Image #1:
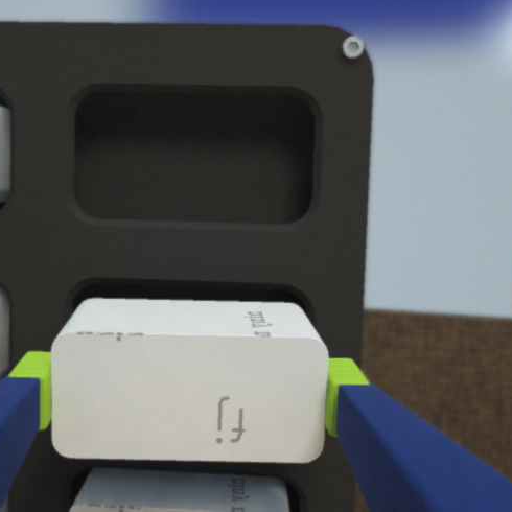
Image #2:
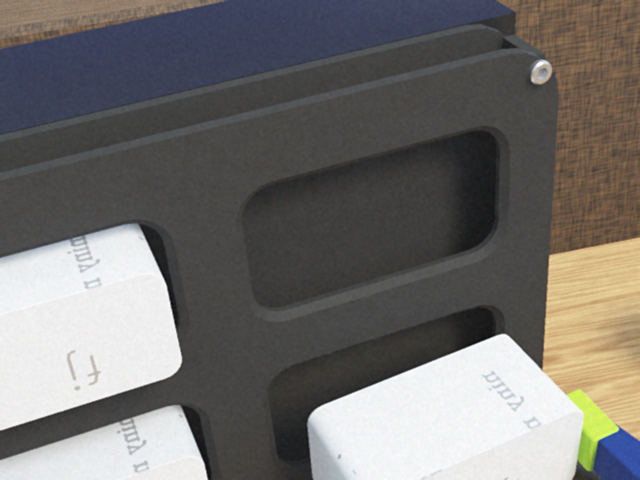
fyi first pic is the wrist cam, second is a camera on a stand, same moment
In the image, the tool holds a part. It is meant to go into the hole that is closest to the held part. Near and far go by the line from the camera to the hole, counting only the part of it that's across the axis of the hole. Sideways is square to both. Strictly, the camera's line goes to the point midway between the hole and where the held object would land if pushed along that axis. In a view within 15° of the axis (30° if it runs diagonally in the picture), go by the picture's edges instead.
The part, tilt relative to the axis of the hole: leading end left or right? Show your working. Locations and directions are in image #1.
Leading end at (190, 353)
20 mm back along its center line: (189, 384)
If it were straight, that would be at (182, 378)
The difference has a component of 6.8 px right
At about 4.8 px/mm, that's 6.8 / 4.8 = 1.4 mm
Its back end leans asin(1.4 / 20) = 4° that way, so its leading end points left
Answer: Left
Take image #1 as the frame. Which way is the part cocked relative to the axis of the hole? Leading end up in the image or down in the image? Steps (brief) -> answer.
Leading end at (190, 353)
20 mm back along its center line: (189, 384)
If it were straight, that would be at (182, 378)
The difference has a component of 6.0 px down in the image
At about 4.73 px/mm, that's 6.0 / 4.73 = 1.3 mm
Its back end leans asin(1.3 / 20) = 4° that way, so its leading end points up in the image
Answer: Up
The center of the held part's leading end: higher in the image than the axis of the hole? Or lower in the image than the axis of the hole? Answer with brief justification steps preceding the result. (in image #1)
Leading end at (190, 353), hole at (186, 350)
Gap along the axis ≈ 9.4 mm
Pushed straight in, it lands at (193, 344)
Its miss has a component of 6.1 px up in the image
Scale that way ≈ 3.91 px/mm
Offset = 6.1 / 3.91 = 1.6 mm
Answer: Higher
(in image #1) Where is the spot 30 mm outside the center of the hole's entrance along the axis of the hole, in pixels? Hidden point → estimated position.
(174, 386)
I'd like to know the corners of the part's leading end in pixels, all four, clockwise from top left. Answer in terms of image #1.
(76, 297), (305, 303), (300, 408), (76, 403)
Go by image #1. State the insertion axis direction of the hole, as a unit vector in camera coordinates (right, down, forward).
[0.07, -0.07, 1.00]
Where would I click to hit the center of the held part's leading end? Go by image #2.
(412, 408)
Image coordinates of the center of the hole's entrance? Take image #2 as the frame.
(390, 390)
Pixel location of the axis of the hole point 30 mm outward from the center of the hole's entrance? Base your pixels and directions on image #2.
(447, 474)
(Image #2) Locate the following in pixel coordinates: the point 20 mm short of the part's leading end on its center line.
(458, 466)
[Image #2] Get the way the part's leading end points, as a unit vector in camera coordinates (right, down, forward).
[-0.43, -0.52, 0.73]
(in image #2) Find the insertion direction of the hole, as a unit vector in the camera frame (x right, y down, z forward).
[-0.36, -0.49, 0.79]
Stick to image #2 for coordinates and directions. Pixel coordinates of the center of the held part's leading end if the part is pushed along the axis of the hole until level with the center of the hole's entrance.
(395, 383)
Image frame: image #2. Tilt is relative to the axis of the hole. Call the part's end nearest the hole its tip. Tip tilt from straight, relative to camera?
5° toward the camera.
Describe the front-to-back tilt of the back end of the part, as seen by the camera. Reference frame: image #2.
Leaning away from the camera
